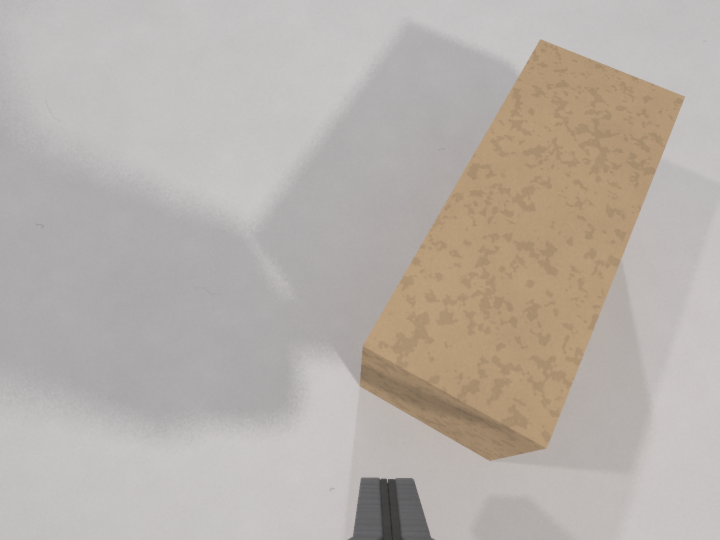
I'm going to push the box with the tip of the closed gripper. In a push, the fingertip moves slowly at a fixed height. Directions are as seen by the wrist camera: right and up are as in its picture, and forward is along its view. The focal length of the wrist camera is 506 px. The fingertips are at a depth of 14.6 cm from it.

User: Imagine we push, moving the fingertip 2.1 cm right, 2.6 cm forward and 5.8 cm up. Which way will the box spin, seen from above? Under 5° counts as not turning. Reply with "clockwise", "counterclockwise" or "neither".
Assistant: clockwise
